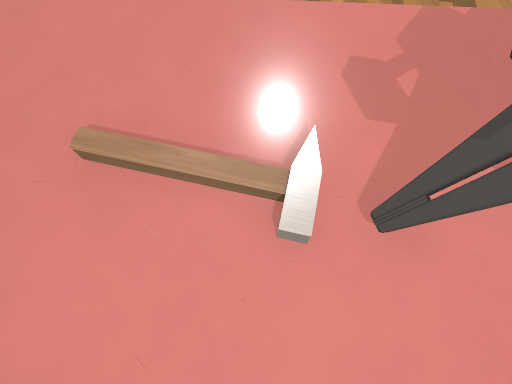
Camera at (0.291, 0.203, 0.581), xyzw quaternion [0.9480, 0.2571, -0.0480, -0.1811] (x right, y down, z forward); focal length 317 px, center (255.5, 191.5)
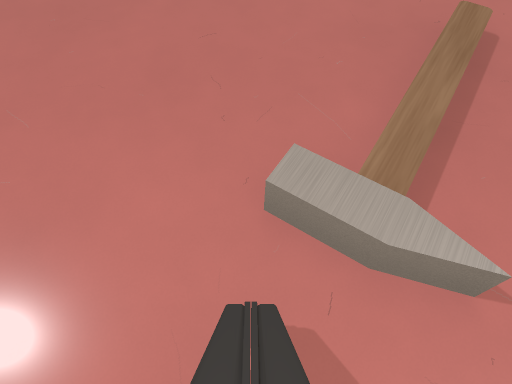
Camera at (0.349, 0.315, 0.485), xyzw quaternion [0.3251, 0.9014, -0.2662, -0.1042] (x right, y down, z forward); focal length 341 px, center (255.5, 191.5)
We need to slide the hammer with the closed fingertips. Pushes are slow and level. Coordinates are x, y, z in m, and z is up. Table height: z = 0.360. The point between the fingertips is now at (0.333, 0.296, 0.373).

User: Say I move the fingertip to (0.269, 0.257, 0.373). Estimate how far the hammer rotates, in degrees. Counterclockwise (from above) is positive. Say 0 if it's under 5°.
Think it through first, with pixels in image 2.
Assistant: The push goes from (250, 320) to (307, 147).
In image 2, it goes mostly up.
The center of mass is at (365, 198). Projected to the push's height, it's at (367, 194).
The push's line passes left of the center of mass.
Pushing up, left of the center of mass, turns it clockwise.
Answer: -40
